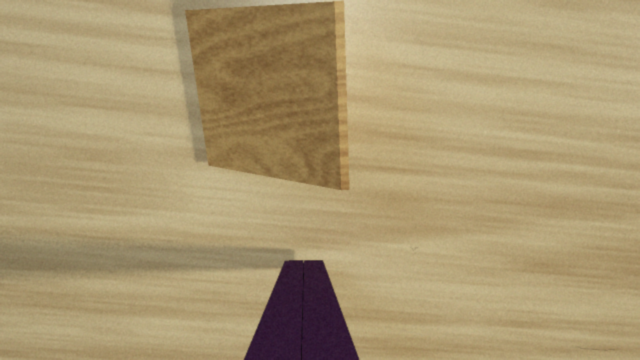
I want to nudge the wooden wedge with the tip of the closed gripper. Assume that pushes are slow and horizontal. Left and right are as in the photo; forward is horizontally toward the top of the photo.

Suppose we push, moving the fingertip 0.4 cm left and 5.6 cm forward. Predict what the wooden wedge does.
It slides along with almost no turn.

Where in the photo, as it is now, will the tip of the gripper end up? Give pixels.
(286, 90)

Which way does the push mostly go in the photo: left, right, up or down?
up

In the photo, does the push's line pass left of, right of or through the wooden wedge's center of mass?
Through it
